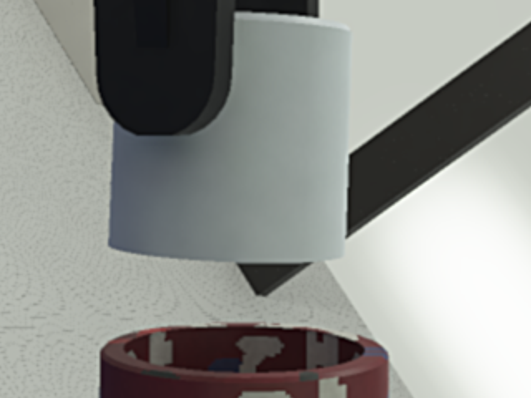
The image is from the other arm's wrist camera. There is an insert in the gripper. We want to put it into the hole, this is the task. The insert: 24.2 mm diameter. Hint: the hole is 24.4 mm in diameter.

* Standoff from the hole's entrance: 9.8 mm
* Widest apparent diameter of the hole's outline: 242 px
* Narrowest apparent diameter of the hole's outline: 47 px
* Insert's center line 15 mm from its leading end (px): (232, 102)
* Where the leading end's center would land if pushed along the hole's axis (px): (225, 345)
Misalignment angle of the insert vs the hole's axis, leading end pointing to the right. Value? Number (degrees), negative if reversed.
-2
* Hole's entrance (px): (243, 346)
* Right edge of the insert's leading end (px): (344, 253)
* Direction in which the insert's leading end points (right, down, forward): [-0.04, 1.00, -0.05]
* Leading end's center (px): (226, 248)
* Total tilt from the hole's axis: 2°
